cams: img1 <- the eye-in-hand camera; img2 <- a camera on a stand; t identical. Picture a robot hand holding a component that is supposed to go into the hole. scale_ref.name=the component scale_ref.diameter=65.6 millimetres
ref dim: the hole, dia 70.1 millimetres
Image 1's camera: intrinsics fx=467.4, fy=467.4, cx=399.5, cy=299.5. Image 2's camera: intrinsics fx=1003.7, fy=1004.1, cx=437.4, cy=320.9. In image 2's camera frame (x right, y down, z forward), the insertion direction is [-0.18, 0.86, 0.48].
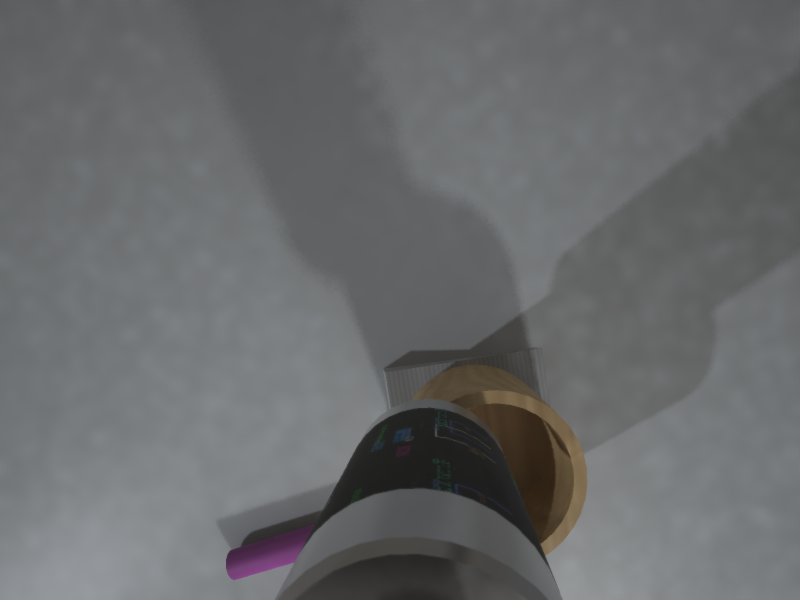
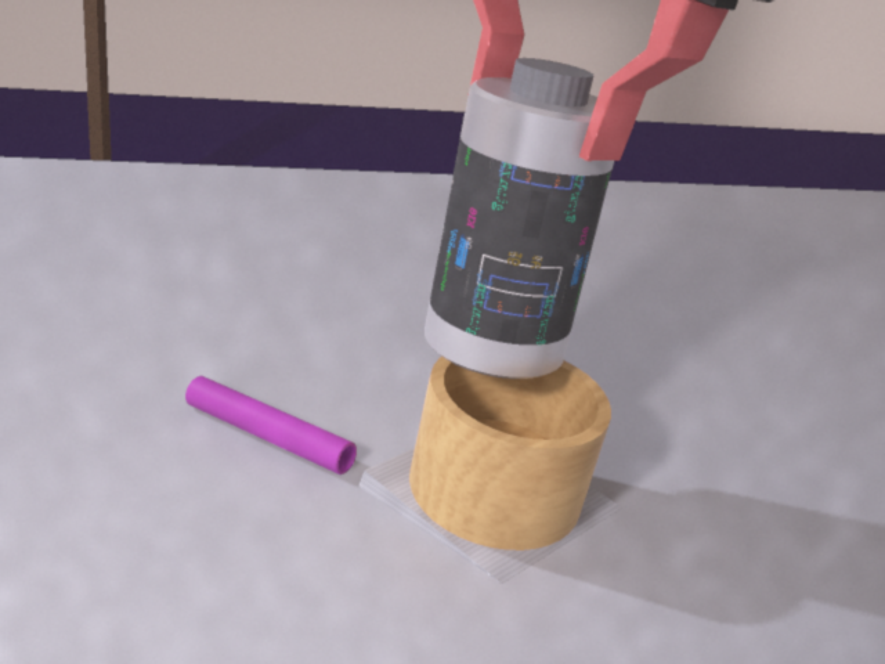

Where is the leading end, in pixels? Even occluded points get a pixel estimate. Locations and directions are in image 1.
[429, 474]
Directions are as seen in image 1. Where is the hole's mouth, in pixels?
[494, 481]
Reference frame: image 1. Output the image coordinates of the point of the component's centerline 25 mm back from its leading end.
[427, 499]
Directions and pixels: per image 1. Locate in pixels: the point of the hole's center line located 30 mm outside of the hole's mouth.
[509, 517]
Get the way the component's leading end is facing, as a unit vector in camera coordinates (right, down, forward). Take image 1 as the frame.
[0.08, -0.01, 1.00]
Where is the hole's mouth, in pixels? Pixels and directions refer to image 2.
[521, 391]
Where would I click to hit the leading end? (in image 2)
[493, 346]
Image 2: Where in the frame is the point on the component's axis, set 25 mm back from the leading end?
[504, 297]
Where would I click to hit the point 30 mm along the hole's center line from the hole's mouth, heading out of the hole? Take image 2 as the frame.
[536, 333]
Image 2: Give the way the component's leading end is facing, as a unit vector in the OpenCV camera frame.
[-0.17, 0.90, 0.40]
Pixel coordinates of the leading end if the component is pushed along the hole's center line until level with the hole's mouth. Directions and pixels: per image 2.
[490, 355]
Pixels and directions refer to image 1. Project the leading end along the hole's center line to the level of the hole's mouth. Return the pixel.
[428, 469]
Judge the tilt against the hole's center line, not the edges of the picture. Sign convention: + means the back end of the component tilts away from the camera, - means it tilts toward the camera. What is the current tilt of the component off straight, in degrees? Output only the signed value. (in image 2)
+5
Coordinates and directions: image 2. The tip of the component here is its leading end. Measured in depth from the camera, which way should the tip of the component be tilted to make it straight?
Away from the camera
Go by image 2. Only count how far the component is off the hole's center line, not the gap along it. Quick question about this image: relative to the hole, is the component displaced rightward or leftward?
It's displaced leftward.
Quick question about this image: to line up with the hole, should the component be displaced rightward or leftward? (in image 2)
It should be displaced rightward.
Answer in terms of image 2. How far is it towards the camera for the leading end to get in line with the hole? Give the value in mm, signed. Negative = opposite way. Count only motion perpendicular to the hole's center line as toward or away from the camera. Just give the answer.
23.9
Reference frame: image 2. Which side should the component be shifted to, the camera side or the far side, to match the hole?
The camera side, 23.9 mm.
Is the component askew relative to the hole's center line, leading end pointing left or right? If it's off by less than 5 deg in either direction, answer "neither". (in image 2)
neither
